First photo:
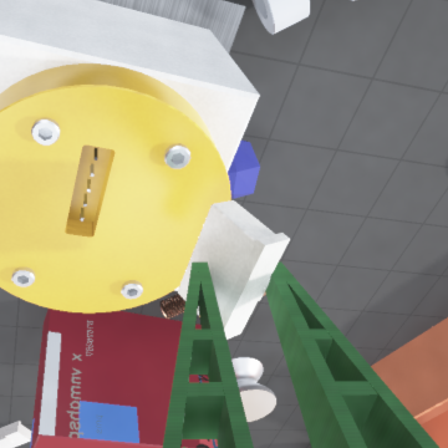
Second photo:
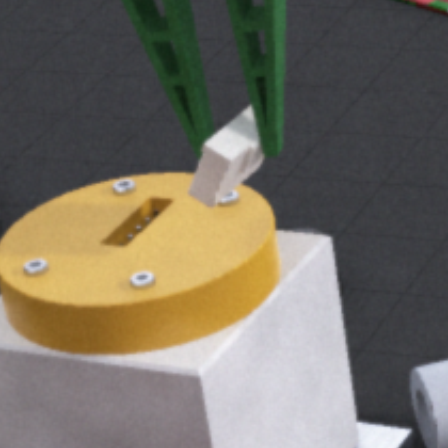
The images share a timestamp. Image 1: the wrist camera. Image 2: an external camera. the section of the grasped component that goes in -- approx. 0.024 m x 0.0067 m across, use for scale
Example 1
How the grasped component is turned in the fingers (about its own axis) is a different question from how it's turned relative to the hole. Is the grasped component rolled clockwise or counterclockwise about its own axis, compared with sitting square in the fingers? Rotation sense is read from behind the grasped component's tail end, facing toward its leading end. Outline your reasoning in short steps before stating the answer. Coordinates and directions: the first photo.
Across its leading end, its midline runs from [187, 288] to [222, 201]
Square in the fingers, that would run from [198, 284] to [210, 205]
So it's rolled about 16° clockwise
Answer: Clockwise

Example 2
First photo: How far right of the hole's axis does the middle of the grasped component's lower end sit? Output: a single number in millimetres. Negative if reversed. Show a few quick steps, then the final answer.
Leading end at [204, 247], hole at [88, 194]
Gap along the axis ≈ 13.2 mm
Pushed straight in, it lands at [193, 211]
Its miss has a component of 100.5 px right
Scale that way ≈ 4.33 px/mm
Offset = 100.5 / 4.33 = 23.2 mm
Answer: +23.2

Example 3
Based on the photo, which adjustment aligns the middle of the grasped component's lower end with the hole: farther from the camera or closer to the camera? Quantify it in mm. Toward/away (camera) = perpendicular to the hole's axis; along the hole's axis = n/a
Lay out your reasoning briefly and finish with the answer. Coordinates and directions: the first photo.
The first photo: leading end at [204, 247], hole at [88, 194]
The second photo: leading end at [223, 180], hole at [137, 221]
Let g be the gap along the axis, d the offset away from the first photo's camera, and s the offset to the right in the first photo
s ≈ 23.2 mm
In the first photo it looks 11.1 mm out along the axis: 0.56 g + 0.81 d - 0.17 s = 11.1
In the second photo it looks 5.8 mm out along the axis: 0.9 g - 0.43 d - 0.09 s = 5.8
Solving: g = 13.3 mm, d = 9.4 mm
Answer: 9.4 mm closer

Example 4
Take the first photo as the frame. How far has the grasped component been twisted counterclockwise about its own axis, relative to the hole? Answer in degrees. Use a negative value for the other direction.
-1

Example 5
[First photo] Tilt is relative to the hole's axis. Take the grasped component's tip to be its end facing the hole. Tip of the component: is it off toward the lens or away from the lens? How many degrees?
Toward the lens, 9°

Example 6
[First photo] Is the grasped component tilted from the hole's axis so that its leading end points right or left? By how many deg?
27 degrees left

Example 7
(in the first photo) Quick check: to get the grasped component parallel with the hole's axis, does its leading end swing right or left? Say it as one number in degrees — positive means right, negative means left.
+27
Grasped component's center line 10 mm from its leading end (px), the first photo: [235, 278]
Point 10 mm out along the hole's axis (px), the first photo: [88, 221]
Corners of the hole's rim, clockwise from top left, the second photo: [98, 244], [150, 196], [175, 199], [125, 247]
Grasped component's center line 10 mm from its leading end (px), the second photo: [237, 146]
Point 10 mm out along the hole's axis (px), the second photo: [130, 182]
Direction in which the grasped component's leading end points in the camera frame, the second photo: [-0.31, 0.72, 0.62]
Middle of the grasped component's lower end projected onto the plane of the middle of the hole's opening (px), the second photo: [232, 232]
